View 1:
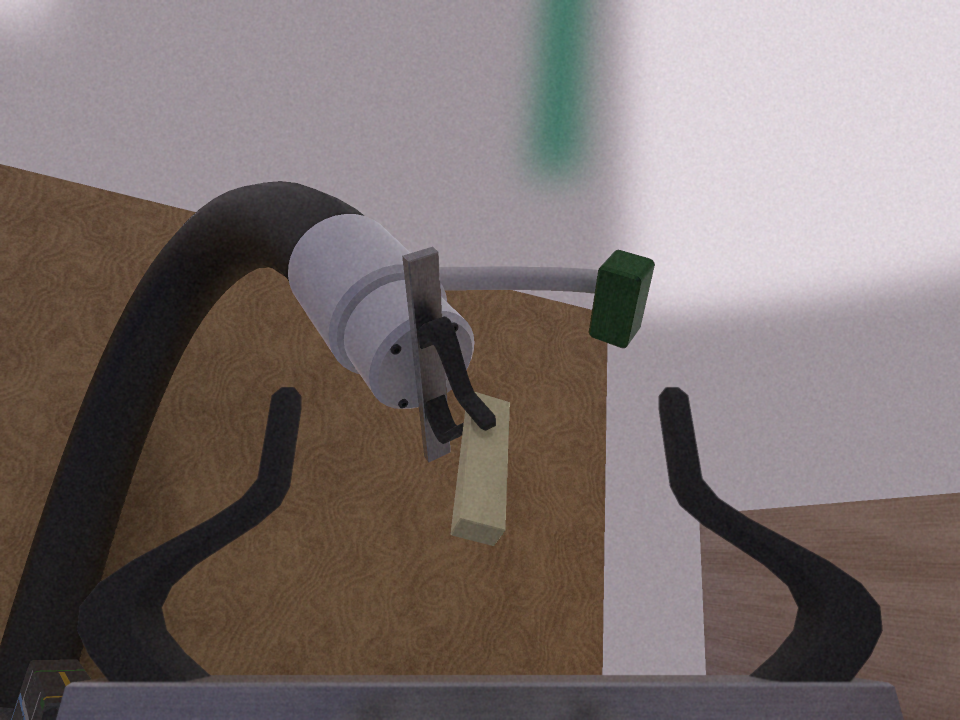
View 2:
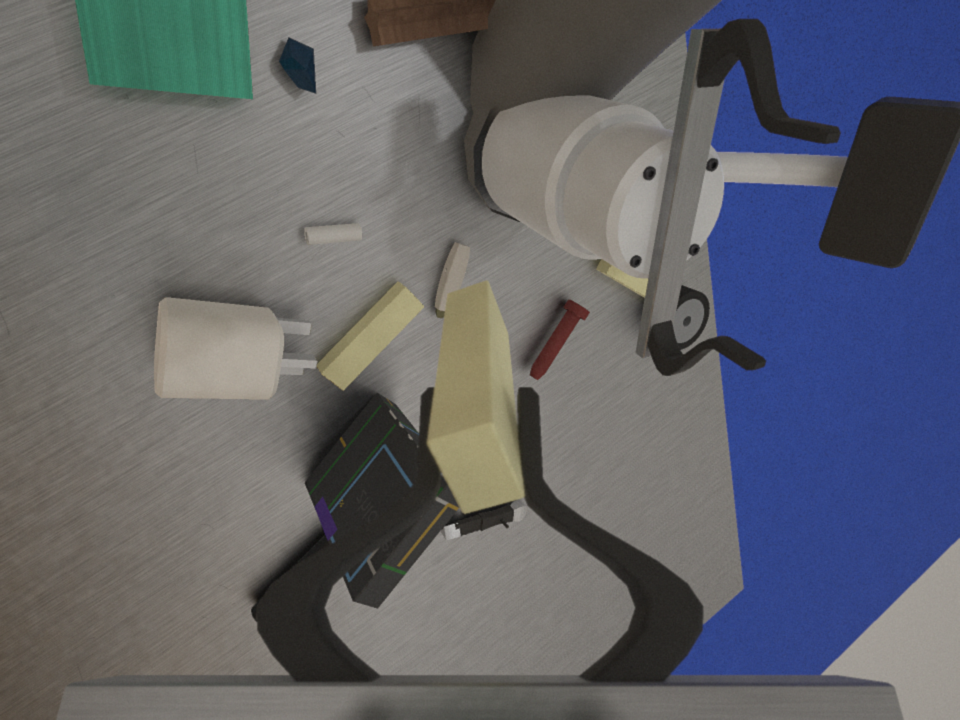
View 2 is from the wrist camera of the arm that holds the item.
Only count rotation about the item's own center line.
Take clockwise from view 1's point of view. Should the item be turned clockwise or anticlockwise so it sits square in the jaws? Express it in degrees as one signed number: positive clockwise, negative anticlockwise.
-20

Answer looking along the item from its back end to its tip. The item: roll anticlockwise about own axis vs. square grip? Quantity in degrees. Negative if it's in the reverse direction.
+20
